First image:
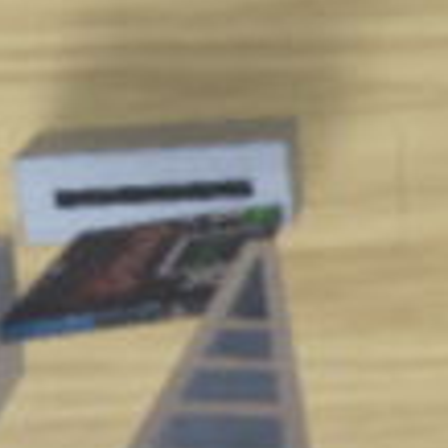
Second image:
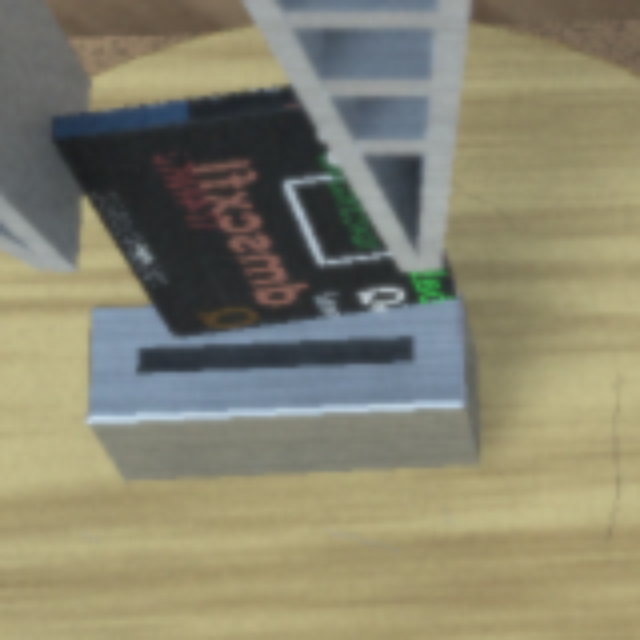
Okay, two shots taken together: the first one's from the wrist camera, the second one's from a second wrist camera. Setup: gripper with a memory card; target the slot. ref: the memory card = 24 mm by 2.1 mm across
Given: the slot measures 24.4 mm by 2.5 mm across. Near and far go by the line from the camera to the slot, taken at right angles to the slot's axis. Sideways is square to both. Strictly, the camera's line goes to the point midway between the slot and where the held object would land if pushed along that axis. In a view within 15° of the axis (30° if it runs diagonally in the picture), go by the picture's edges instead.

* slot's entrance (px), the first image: (153, 193)
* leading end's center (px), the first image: (183, 224)
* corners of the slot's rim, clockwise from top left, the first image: (52, 189), (252, 178), (254, 197), (54, 209)
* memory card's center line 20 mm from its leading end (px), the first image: (144, 279)
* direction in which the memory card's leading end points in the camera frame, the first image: [-0.01, -0.27, 0.96]
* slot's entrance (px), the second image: (276, 354)
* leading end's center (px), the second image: (315, 308)
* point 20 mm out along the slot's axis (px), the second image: (229, 247)
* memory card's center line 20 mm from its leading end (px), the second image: (259, 190)
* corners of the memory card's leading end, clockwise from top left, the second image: (172, 317), (454, 277), (457, 299), (174, 340)
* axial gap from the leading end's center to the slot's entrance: 10.6 mm
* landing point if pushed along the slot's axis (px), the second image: (335, 362)
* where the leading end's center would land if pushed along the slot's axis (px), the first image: (197, 199)
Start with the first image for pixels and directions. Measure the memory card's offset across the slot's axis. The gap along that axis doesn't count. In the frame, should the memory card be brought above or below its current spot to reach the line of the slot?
Above
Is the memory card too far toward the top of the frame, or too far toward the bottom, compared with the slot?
Too far toward the bottom
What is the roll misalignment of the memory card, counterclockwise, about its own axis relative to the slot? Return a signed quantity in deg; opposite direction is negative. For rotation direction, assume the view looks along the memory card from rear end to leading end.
5
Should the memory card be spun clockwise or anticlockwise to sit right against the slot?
clockwise
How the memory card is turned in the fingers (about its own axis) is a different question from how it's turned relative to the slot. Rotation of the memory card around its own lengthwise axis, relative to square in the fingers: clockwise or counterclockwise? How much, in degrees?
9 deg counterclockwise
